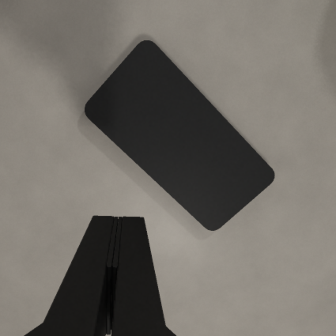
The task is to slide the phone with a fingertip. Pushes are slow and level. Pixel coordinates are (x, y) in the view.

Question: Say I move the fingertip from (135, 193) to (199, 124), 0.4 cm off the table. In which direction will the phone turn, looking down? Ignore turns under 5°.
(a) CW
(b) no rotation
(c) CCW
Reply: b
